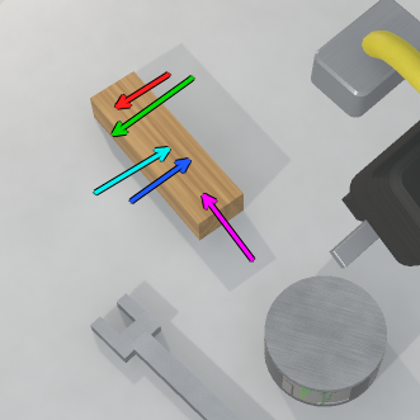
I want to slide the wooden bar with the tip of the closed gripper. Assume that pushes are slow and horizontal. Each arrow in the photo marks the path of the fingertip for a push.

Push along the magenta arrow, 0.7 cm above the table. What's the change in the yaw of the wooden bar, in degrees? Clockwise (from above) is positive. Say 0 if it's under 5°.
0
